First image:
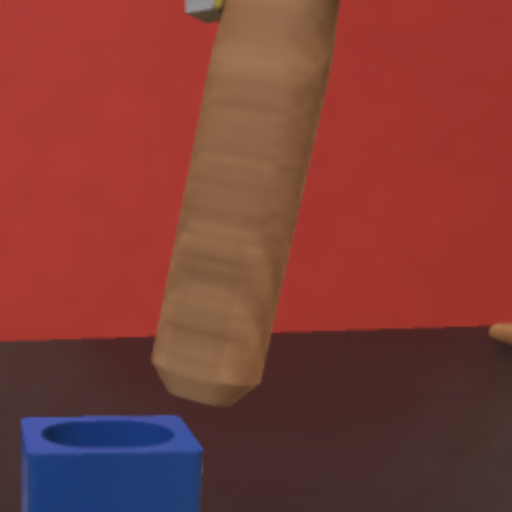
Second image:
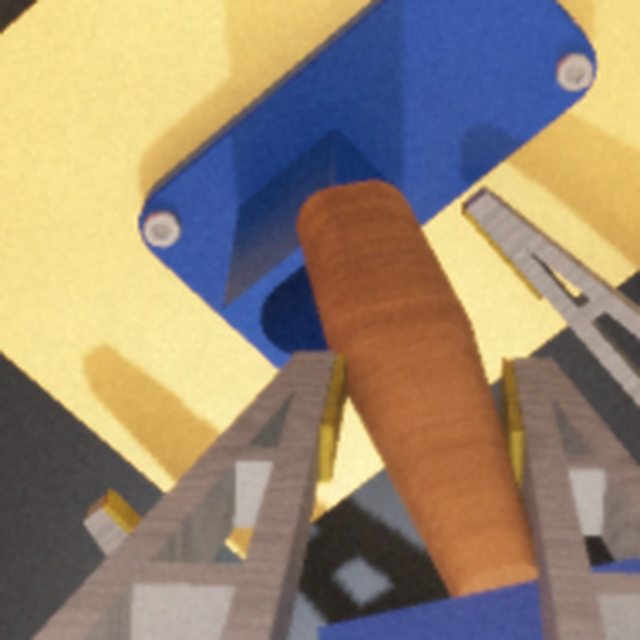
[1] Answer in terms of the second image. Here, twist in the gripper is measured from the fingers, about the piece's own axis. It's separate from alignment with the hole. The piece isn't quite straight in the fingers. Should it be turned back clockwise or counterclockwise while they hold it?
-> It should be turned back clockwise, 8 degrees.
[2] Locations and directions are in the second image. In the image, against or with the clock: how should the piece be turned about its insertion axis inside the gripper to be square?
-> with the clock
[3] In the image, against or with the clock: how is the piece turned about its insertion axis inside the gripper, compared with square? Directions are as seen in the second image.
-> against the clock
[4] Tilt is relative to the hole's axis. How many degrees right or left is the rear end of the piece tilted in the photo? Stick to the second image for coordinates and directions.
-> 7° right.
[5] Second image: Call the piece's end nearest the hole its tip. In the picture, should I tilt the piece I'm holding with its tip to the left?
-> No
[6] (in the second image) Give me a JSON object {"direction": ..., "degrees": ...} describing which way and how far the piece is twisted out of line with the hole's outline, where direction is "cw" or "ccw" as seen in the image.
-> {"direction": "cw", "degrees": 35}
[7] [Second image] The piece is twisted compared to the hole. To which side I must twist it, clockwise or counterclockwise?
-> Counterclockwise
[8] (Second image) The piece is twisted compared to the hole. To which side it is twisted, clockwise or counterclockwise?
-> Clockwise
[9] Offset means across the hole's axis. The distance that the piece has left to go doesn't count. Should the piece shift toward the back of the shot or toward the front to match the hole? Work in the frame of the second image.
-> Toward the back
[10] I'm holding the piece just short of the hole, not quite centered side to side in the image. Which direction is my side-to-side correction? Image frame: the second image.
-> Leftward.
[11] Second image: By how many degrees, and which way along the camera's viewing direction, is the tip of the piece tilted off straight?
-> 6° away from the camera
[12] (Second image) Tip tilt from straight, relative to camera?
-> 6° away from the camera.
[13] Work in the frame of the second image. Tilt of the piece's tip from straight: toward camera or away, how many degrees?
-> Away, 6°
